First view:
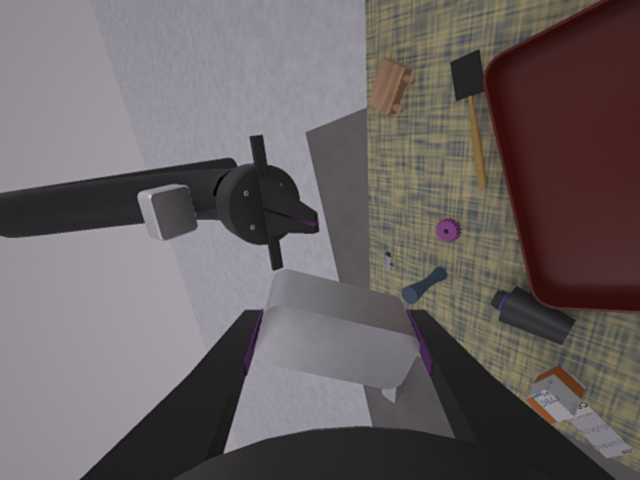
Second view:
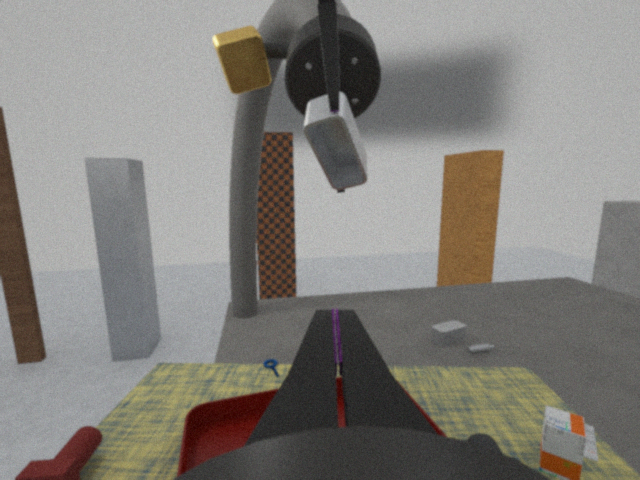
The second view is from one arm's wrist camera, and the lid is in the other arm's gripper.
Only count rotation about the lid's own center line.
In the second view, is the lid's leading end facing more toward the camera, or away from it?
Toward
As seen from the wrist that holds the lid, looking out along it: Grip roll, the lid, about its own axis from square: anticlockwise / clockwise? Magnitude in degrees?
17° clockwise
